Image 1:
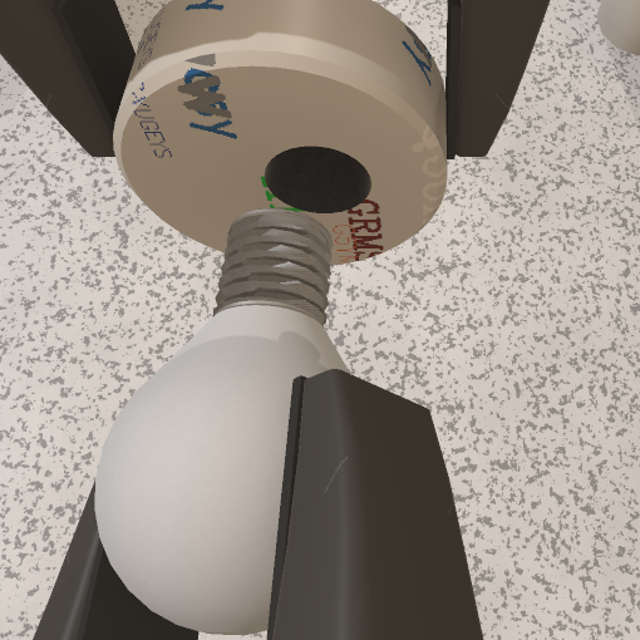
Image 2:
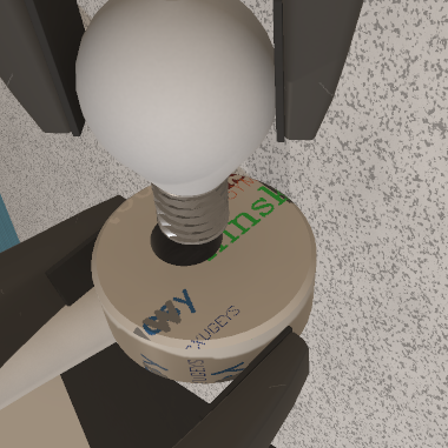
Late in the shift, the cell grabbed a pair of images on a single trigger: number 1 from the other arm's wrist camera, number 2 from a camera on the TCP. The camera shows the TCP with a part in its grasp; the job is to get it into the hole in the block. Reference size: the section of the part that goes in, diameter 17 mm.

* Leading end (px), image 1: (281,235)
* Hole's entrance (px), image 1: (318,181)
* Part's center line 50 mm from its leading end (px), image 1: (237,567)
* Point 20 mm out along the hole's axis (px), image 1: (308,282)
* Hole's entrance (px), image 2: (186,237)
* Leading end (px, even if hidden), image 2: (193,219)
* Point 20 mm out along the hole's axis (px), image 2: (177,182)
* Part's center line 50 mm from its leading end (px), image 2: (175,31)
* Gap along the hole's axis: 11.6 mm
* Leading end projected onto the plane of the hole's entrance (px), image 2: (198,249)
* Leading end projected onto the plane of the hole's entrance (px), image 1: (289,179)

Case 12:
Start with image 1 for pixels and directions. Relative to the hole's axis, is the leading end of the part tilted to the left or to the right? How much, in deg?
0°

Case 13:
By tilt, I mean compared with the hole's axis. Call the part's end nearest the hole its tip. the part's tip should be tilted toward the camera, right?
no

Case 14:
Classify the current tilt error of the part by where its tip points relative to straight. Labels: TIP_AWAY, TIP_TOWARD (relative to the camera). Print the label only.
TIP_TOWARD

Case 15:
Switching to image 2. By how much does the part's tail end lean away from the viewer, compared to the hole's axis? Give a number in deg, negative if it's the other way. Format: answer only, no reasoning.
0
